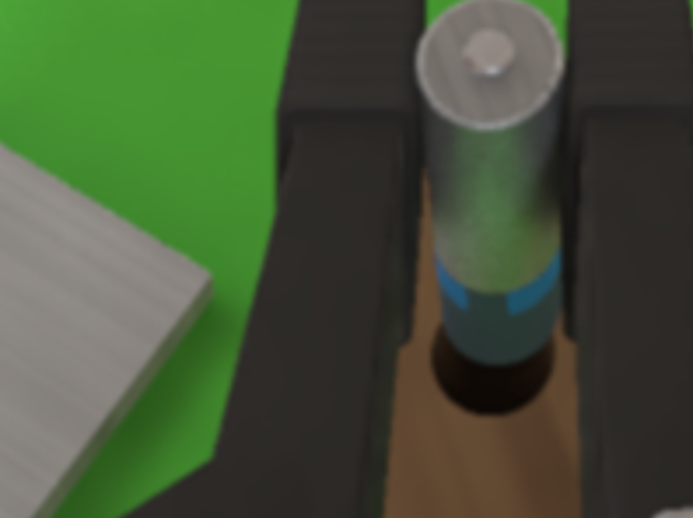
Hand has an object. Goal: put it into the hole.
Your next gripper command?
Tilt the object's rear end 4° to the right, pivoting on its leading end. Then slide it straight in.
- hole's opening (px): (493, 352)
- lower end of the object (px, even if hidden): (501, 304)
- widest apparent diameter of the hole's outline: 130 px
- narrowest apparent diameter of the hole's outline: 123 px
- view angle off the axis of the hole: 20°
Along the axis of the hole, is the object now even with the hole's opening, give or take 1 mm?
no
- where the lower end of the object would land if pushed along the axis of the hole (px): (496, 353)
